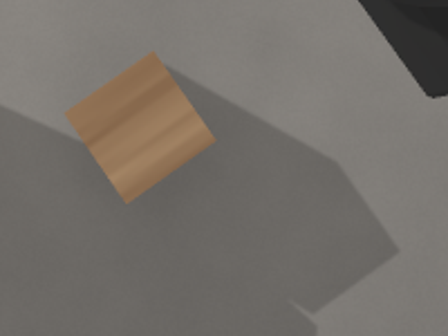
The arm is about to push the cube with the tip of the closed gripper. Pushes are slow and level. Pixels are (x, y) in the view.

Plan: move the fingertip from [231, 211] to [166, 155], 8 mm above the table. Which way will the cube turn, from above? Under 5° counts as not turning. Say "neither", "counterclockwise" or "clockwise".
neither
